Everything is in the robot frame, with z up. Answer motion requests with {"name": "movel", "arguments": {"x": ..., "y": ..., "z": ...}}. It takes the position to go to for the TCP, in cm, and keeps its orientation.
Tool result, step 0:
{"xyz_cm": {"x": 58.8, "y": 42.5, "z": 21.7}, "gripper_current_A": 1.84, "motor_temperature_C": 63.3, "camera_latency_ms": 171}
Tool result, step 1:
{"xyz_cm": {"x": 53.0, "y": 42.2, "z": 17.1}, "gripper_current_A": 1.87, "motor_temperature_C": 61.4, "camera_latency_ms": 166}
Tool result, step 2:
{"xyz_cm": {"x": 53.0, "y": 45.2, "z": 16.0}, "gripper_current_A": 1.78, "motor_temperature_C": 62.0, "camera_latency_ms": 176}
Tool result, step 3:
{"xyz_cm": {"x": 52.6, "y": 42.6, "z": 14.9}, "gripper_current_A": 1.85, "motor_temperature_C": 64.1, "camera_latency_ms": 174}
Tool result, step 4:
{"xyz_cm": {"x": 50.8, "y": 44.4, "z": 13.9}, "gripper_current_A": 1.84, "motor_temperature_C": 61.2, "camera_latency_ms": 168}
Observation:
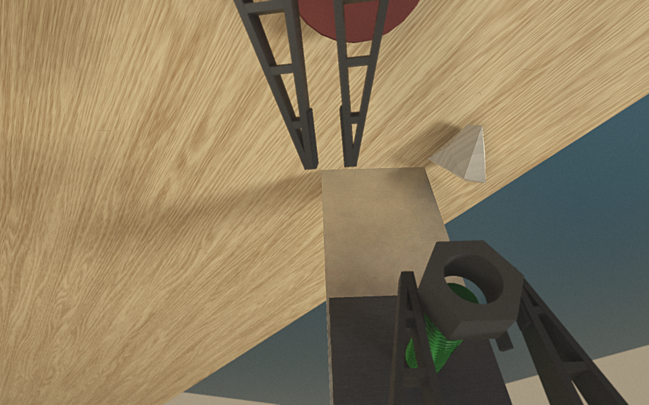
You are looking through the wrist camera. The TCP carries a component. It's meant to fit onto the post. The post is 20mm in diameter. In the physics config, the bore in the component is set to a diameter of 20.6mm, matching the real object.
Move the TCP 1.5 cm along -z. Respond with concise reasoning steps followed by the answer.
Now at {"x": 50.8, "y": 44.4, "z": 13.9}
Move by {"x": 0.0, "y": 0.0, "z": -1.5}
x: 50.8 + 0.0 = 50.8
y: 44.4 + 0.0 = 44.4
z: 13.9 - 1.5 = 12.4
Answer: {"name": "movel", "arguments": {"x": 50.8, "y": 44.4, "z": 12.4}}

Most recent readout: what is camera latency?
168 ms
